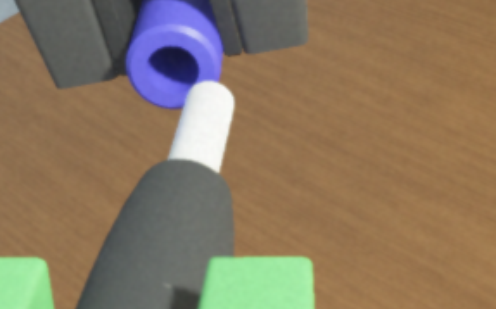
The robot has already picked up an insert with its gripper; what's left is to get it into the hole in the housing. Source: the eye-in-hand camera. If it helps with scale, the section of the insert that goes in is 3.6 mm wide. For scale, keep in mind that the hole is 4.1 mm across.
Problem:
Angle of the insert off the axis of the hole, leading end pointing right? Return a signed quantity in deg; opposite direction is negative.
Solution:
3

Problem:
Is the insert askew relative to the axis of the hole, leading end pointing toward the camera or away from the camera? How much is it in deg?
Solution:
1° toward

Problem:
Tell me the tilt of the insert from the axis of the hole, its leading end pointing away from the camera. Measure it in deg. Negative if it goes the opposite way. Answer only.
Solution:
-1

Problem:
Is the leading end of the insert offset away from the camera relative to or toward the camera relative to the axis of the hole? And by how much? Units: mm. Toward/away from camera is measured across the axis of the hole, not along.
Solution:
1.0 mm away

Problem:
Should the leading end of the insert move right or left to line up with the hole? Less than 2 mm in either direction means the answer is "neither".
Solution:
Left

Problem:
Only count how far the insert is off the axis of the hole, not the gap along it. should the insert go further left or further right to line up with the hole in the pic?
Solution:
further left
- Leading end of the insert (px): (210, 102)
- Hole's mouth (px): (172, 69)
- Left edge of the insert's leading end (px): (186, 97)
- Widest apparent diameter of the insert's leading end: 48 px
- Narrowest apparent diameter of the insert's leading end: 42 px
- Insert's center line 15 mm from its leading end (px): (183, 204)
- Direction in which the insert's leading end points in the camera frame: [0.03, -0.49, 0.87]
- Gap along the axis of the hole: 2.2 mm
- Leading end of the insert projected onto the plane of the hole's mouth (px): (211, 89)
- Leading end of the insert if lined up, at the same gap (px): (170, 82)
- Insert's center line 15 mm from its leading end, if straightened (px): (195, 203)
